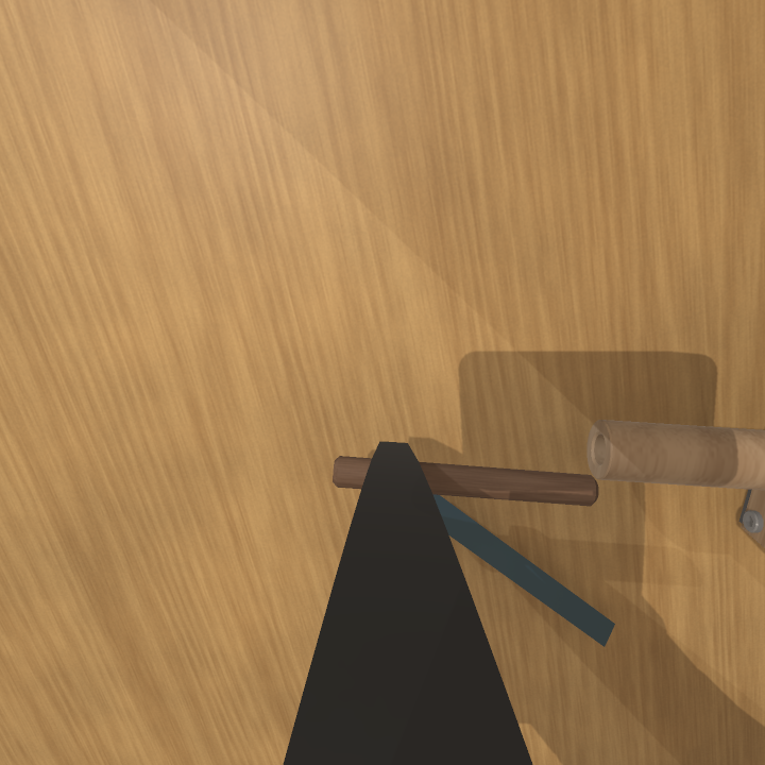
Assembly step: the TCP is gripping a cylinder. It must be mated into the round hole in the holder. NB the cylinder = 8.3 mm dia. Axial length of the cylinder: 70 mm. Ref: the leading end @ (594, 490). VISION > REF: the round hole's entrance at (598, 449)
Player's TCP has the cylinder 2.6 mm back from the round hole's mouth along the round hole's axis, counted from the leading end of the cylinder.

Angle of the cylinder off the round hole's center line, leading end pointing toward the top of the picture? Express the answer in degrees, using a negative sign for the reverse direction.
-1

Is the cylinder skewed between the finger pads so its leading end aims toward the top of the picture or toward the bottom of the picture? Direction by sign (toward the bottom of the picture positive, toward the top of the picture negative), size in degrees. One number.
1

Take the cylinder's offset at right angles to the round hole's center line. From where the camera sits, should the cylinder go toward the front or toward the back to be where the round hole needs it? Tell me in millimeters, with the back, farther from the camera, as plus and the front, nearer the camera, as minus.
+4 mm

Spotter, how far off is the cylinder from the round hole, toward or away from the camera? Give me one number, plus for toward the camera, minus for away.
+4 mm

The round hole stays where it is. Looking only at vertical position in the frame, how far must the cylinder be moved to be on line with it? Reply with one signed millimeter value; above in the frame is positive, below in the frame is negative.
+11 mm
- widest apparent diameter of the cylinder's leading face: 22 px
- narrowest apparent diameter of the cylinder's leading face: 9 px
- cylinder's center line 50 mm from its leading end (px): (409, 476)
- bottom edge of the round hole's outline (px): (598, 465)
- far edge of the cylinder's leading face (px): (589, 490)
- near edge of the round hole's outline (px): (604, 449)
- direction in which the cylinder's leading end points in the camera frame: [1.00, 0.08, 0.02]
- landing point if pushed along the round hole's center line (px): (603, 491)
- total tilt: 1°
